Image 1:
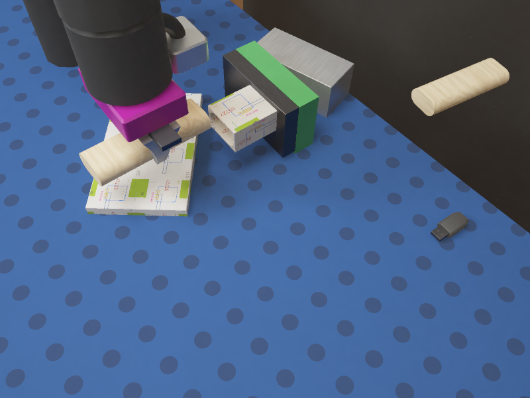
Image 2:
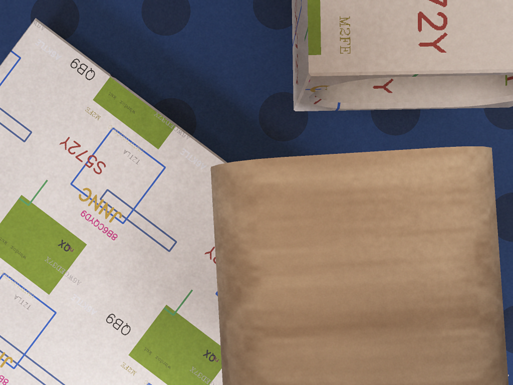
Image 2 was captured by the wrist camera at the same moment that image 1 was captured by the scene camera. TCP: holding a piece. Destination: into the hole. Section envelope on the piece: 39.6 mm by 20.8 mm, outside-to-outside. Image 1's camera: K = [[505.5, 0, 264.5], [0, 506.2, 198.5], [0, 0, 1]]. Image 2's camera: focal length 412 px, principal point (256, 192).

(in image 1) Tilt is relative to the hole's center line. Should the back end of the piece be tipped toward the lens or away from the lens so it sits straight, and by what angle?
Away from the lens, 3°
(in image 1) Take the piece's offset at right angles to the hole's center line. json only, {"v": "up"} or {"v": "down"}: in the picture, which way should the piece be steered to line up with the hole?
{"v": "down"}
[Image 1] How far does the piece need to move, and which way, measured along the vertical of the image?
23.3 mm toward the bottom
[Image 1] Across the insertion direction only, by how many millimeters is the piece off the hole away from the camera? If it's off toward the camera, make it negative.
+0.8 mm
